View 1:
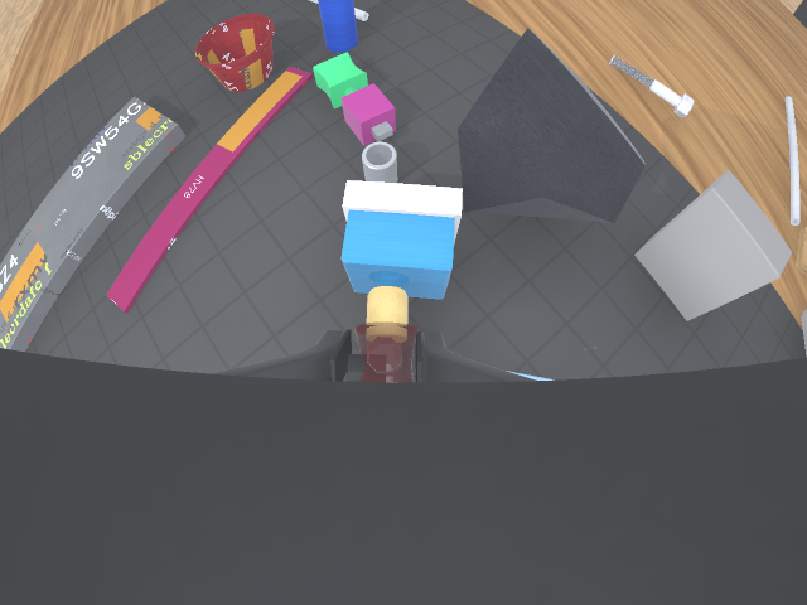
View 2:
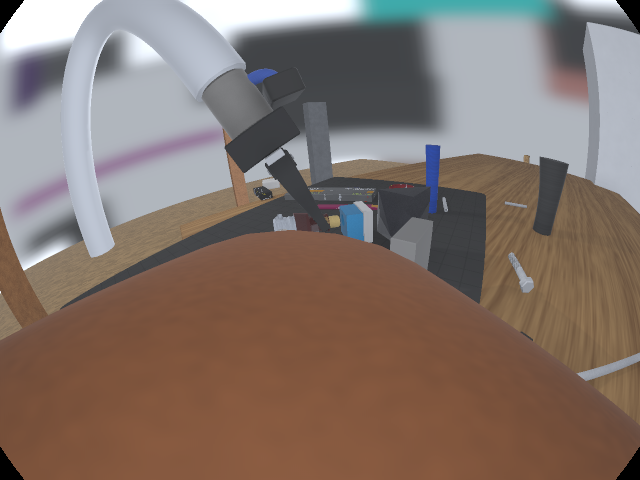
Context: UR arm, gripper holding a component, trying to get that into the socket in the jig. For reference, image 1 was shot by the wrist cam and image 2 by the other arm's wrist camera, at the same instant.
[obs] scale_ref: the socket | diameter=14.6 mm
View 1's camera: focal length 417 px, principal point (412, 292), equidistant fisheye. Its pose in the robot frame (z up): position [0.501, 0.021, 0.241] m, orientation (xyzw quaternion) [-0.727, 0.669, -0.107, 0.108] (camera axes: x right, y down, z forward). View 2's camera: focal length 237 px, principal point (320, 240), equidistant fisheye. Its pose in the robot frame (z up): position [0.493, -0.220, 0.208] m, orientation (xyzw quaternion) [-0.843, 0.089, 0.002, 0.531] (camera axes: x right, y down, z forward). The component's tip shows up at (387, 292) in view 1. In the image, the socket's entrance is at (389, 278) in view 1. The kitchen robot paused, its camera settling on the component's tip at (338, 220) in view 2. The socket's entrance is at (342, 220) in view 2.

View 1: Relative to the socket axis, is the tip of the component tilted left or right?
Left
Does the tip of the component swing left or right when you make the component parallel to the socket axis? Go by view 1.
Right
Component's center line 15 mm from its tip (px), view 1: (386, 334)
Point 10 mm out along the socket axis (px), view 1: (386, 306)
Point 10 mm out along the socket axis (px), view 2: (334, 221)
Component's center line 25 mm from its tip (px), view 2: (317, 223)
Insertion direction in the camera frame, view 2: [0.98, -0.15, 0.09]
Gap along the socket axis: 4.9 mm
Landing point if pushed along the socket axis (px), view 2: (342, 220)
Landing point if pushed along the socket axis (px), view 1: (389, 278)
